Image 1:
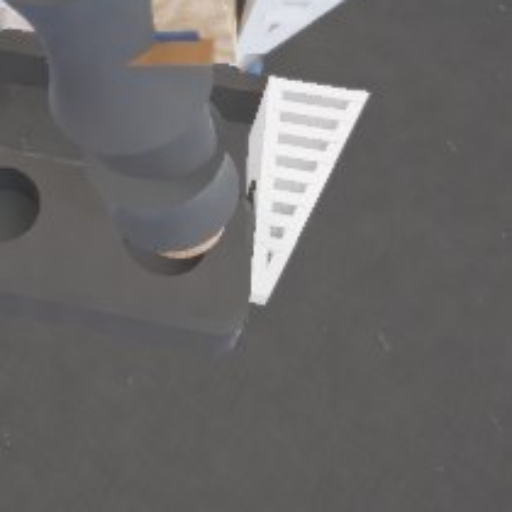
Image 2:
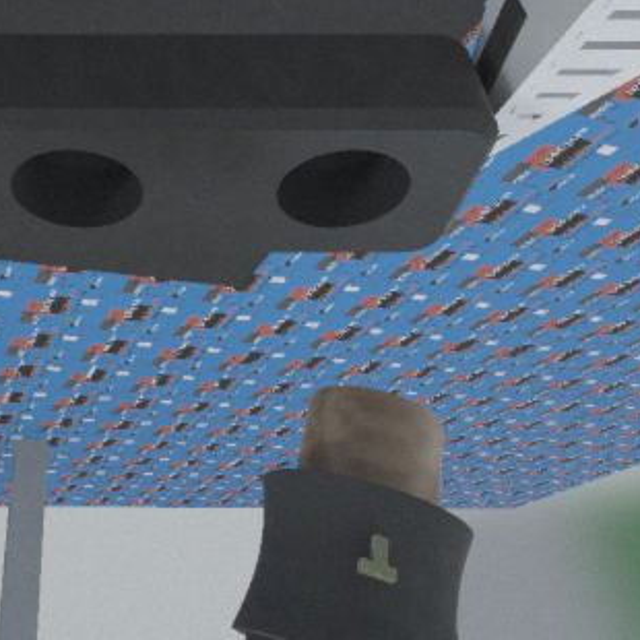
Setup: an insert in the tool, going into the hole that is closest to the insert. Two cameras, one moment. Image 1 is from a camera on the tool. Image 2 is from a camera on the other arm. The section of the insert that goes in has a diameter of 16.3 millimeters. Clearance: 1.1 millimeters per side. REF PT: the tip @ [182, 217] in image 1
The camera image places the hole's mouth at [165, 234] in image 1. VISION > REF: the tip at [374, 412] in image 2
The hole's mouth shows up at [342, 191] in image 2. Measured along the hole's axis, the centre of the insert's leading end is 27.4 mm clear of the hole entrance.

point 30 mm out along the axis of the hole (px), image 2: [383, 408]
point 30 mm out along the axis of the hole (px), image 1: [181, 166]

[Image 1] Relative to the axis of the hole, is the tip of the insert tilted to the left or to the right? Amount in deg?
right, 16 deg

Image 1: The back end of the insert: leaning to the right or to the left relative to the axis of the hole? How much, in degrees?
left, 16 deg
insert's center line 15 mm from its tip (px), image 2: [358, 545]

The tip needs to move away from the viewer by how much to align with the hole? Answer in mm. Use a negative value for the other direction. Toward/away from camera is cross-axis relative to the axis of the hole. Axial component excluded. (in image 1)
+9
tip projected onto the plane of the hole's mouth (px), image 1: [167, 275]
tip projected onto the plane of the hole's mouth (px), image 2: [341, 227]
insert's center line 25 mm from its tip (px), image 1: [154, 147]

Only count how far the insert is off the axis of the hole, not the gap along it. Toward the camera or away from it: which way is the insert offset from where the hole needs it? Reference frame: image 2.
Away

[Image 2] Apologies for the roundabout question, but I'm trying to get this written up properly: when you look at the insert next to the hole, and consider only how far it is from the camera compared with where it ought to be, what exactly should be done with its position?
Move it closer to the camera
